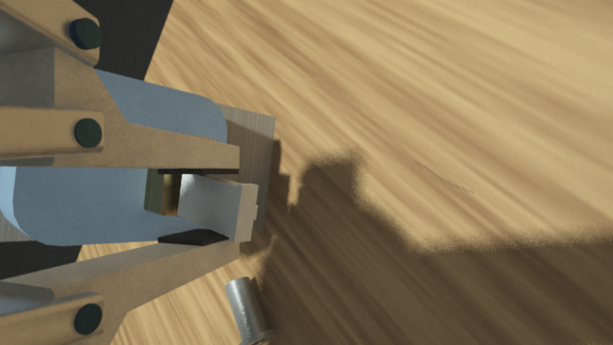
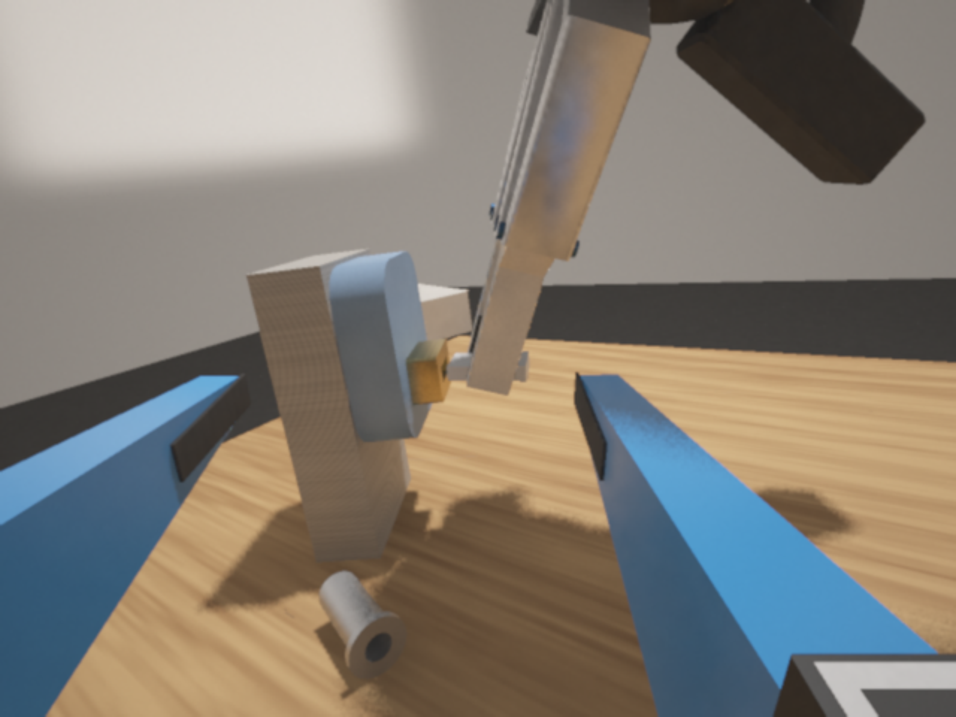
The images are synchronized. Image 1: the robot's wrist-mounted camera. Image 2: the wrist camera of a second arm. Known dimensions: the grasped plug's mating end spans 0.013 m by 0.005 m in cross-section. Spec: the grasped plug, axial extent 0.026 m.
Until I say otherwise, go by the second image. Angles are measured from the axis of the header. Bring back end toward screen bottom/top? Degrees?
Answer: Toward screen top, 5°
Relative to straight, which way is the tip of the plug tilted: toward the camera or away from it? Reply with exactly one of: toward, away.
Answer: away
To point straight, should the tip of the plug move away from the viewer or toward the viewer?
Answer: toward
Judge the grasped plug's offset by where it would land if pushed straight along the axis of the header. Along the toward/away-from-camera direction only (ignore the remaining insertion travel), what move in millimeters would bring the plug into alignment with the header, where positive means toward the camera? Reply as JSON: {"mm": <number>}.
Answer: {"mm": -5}
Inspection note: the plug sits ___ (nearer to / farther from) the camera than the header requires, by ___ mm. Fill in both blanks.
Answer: Nearer to, 5 mm
